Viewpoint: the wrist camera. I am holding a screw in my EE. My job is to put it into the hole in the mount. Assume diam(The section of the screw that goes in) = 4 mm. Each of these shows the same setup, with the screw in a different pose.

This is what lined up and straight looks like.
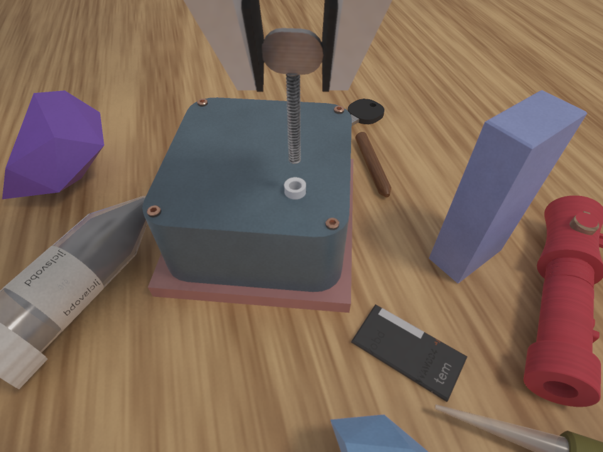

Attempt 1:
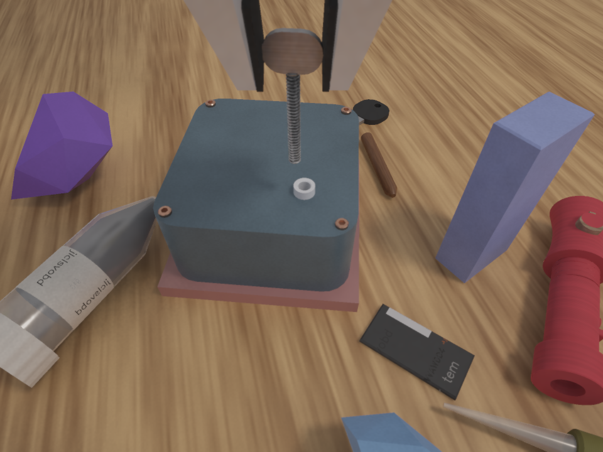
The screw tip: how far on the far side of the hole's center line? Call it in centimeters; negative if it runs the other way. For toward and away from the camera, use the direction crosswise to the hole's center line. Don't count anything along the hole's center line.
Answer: -0.1
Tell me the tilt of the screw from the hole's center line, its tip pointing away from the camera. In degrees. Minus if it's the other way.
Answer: 0.0
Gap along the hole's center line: 1.2 cm

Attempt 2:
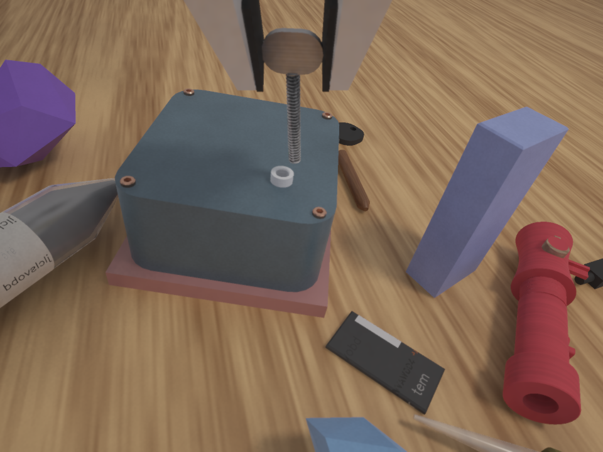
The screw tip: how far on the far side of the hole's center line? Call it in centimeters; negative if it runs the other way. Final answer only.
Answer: 0.0
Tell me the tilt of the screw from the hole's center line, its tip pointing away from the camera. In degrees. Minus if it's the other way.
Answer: 7.3
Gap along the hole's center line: 0.5 cm
